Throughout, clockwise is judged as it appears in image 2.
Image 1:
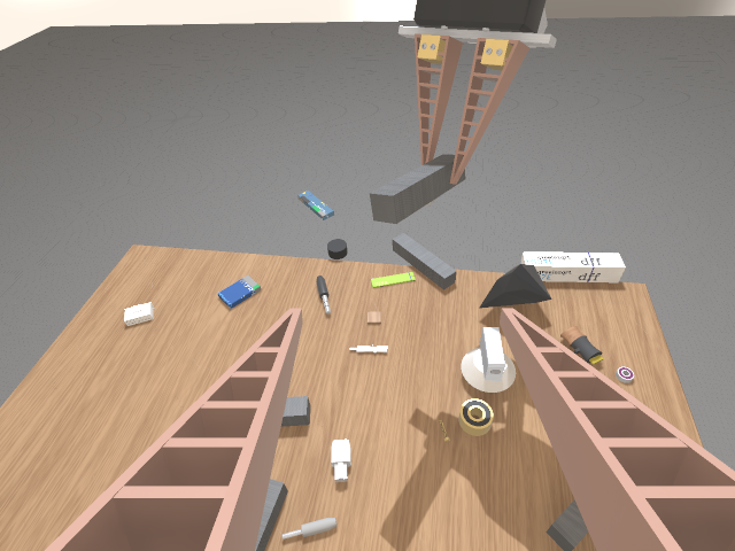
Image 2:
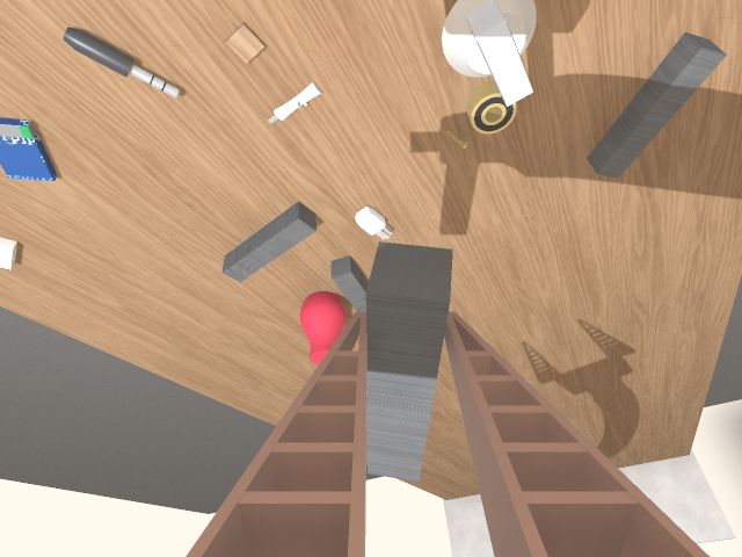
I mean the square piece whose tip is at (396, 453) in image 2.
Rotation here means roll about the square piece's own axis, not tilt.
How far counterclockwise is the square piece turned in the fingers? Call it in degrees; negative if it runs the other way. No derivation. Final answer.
-10

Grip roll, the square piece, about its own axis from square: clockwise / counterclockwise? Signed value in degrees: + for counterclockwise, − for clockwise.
-10
